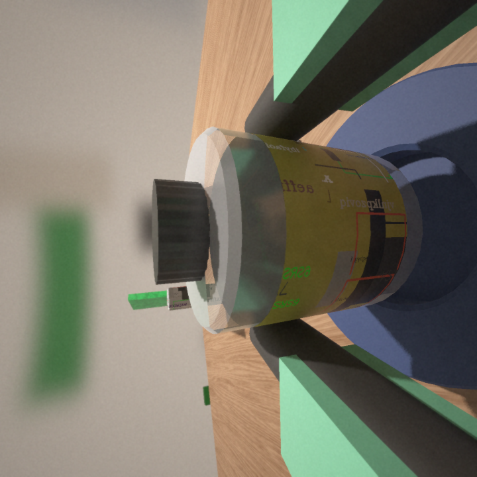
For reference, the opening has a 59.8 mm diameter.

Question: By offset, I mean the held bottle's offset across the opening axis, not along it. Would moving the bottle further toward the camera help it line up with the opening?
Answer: Yes
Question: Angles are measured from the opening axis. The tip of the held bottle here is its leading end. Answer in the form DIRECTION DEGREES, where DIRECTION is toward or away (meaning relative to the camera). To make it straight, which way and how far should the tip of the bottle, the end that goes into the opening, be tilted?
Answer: toward 4
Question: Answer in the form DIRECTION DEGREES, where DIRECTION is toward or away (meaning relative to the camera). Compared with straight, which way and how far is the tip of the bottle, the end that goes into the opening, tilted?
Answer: away 4
